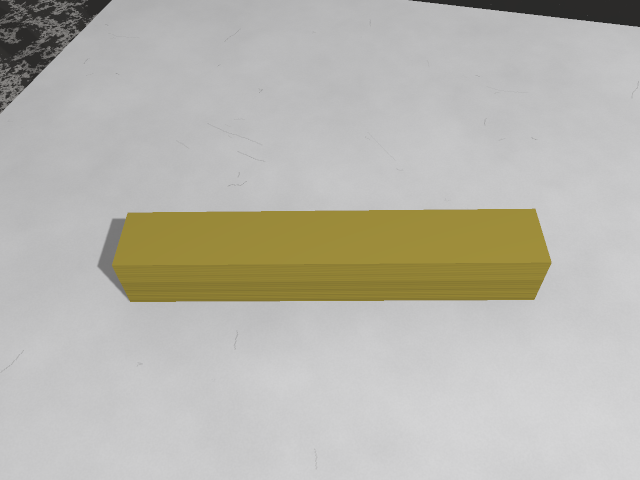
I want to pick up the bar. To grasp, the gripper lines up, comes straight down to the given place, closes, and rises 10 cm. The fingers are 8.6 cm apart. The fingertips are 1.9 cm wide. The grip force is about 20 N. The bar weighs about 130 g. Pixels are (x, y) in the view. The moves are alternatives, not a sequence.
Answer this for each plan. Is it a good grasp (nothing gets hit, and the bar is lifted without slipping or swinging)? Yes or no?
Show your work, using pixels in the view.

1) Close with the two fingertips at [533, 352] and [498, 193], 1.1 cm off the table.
Way in: clear.
The fingers overlap it by 1.6 cm from their tips.
Width at the pads: 2.8 cm
Once gripped, the pads press on it head-on.
Weight: about 130 g
Center of mass: [329, 256], 8.3 cm horizontally from the middle of where it's gripped
The pads can hold that.
Answer: Yes

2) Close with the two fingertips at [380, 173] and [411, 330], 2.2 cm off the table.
Way in: clear.
The fingers overlap it by 0.5 cm from their tips.
They meet a corner or a slope.
That's too steep for friction to hold.
Answer: No

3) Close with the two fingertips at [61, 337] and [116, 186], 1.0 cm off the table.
Way in: clear.
Between the pads: nothing. They close 0.9 cm to the side of it.
Answer: No
